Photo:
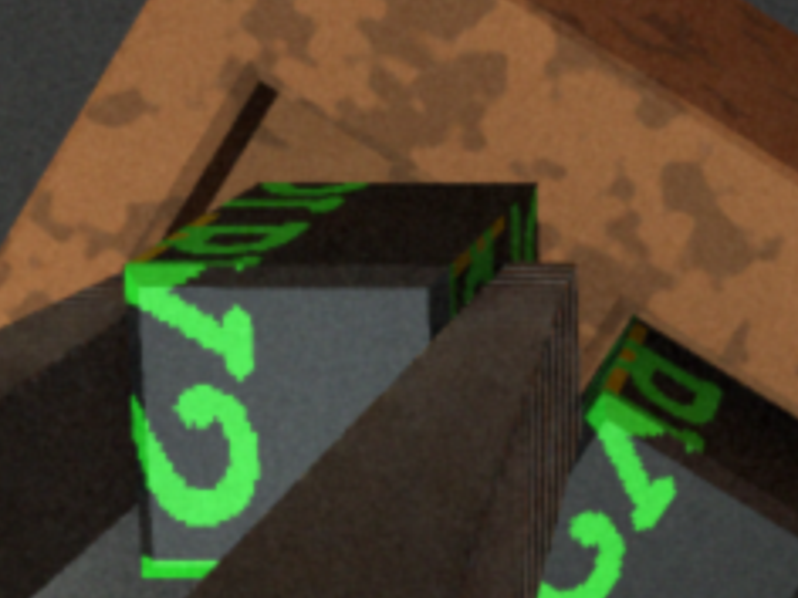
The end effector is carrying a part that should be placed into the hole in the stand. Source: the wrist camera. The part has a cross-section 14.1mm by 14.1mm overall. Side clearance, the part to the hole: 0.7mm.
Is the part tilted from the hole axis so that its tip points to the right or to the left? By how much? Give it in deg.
0°
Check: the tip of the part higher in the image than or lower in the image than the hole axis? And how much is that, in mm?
Lower, 0.9 mm
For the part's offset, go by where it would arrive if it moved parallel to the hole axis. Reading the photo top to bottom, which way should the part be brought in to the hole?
Toward the top
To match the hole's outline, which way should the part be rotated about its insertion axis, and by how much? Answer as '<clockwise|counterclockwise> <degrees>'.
clockwise 34
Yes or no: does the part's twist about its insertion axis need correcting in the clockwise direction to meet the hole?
Yes
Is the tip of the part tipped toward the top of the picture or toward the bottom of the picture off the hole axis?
Down
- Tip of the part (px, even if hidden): (407, 314)
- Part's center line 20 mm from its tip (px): (304, 414)
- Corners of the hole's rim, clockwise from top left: (254, 83), (514, 245), (363, 480), (107, 324)
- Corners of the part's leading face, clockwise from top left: (280, 195), (524, 196), (531, 432), (291, 431)
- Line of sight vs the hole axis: 21°
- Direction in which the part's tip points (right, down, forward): [0.01, -0.18, 0.98]
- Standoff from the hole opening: 2.3 mm
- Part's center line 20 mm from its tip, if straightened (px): (309, 443)
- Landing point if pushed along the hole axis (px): (416, 302)
